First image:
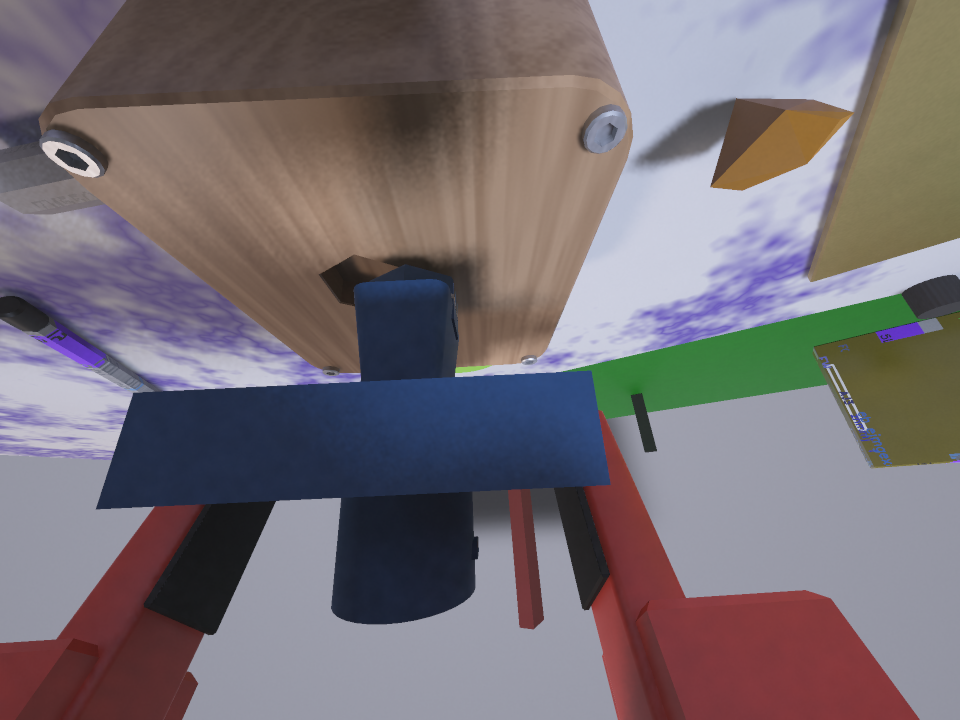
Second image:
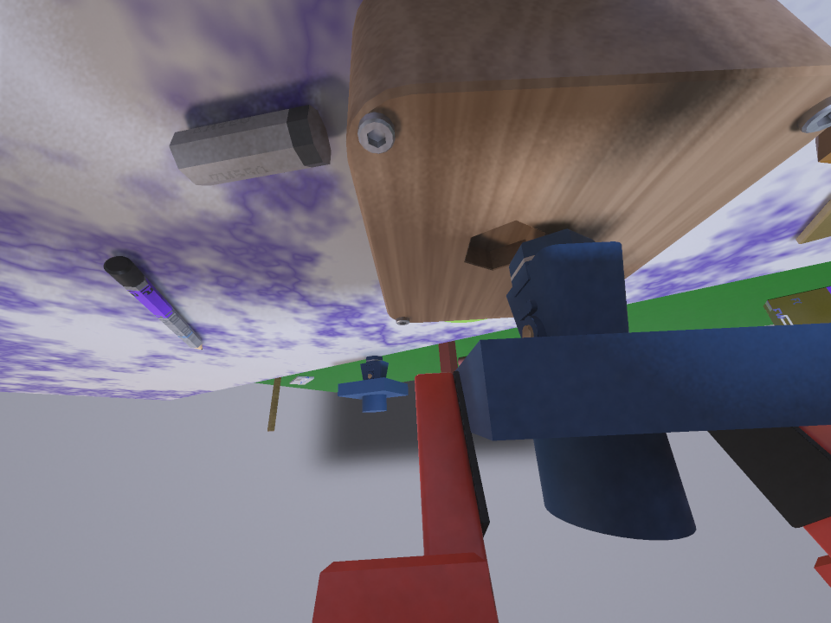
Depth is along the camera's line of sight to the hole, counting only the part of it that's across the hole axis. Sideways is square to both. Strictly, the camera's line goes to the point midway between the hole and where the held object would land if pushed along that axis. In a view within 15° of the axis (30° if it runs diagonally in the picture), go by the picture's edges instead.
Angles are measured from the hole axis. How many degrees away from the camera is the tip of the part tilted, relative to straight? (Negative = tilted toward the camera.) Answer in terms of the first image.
-3.4°

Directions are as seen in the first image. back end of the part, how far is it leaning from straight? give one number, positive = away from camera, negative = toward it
+3.4°

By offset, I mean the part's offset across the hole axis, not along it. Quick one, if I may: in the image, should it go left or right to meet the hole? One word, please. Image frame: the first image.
left

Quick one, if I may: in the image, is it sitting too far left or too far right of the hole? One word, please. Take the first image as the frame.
right

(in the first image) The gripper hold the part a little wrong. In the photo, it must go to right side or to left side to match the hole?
Left side

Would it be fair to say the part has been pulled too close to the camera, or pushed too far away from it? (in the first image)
pulled

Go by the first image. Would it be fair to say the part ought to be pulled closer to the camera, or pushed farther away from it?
pushed
